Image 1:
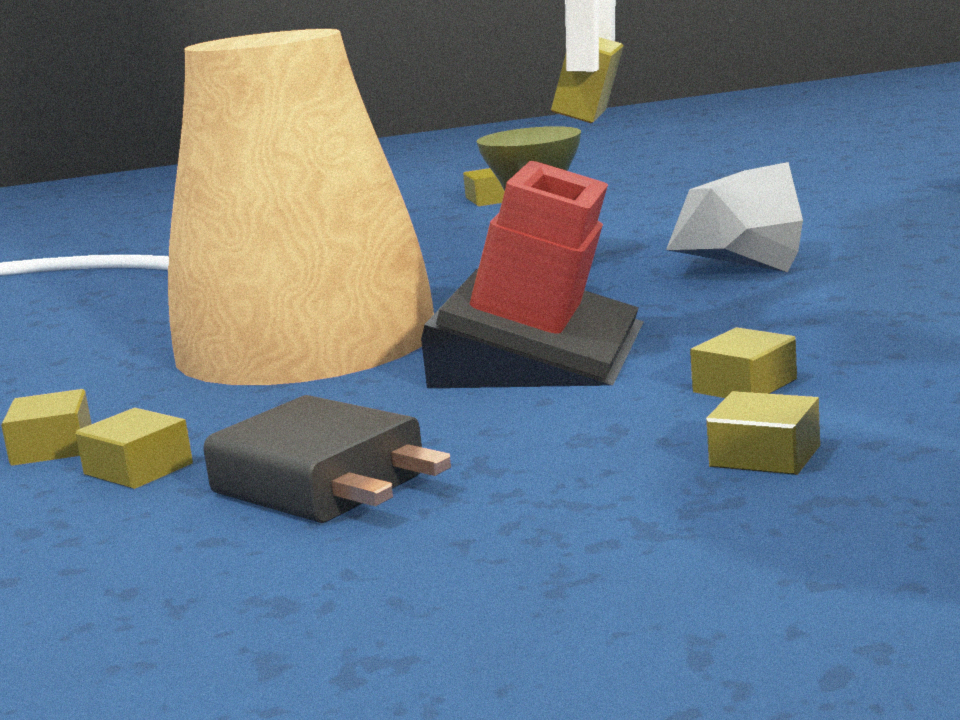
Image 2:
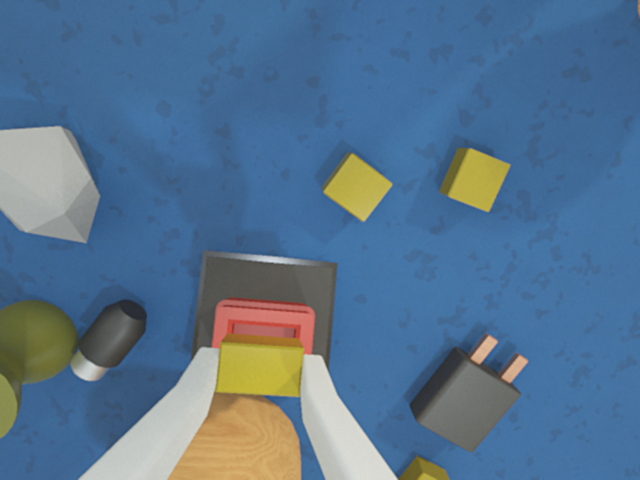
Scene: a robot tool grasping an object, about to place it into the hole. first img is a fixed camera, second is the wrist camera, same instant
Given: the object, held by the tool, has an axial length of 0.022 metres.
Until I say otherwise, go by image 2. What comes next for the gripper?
It's lined up and straight, so slide it straight in.
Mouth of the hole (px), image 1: (558,183)
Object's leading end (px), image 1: (578,111)
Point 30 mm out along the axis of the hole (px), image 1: (583,93)
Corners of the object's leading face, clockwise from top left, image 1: (552,112), (566,100), (603,111), (590,123)
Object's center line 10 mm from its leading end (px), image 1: (586,81)
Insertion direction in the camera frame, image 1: [-0.24, 0.90, 0.37]
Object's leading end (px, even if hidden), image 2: (261,356)
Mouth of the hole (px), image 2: (262,345)
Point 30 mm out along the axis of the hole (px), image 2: (261,359)
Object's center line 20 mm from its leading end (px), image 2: (260,368)
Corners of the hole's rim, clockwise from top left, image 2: (232,323), (296,328), (292,367), (227,363)
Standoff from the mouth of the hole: 24.1 mm
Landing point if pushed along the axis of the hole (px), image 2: (262,345)
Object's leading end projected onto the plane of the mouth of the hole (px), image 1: (559,183)
